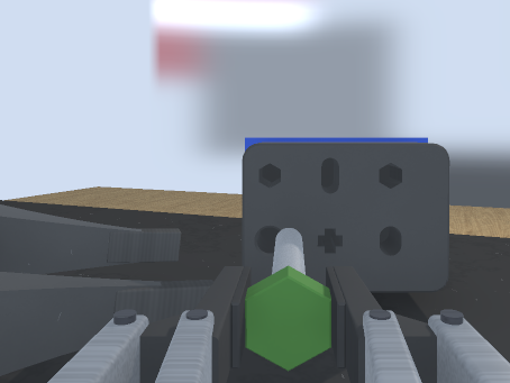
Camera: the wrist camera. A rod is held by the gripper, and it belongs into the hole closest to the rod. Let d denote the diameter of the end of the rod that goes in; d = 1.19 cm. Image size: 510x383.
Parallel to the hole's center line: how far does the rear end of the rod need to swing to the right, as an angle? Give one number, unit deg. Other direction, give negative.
0

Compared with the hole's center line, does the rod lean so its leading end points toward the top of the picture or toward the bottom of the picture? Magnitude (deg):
4 degrees up

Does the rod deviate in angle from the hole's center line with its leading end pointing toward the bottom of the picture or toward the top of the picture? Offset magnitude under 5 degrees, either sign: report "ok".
ok

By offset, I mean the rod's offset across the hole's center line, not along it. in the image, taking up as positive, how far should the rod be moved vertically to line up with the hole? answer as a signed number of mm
-2.1 mm

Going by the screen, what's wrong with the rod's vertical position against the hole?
It's high

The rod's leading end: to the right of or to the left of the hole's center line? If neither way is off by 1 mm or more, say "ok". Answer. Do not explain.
Right

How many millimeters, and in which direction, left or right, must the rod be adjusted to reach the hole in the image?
8.9 mm, left
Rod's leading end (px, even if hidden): [288, 240]
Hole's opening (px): [269, 240]
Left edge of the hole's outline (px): [256, 240]
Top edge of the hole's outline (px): [269, 227]
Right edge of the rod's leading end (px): [299, 240]
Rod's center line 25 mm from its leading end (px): [288, 259]
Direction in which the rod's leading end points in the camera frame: [0.00, -0.08, 1.00]
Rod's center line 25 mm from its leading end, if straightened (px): [289, 255]
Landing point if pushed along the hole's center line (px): [288, 236]
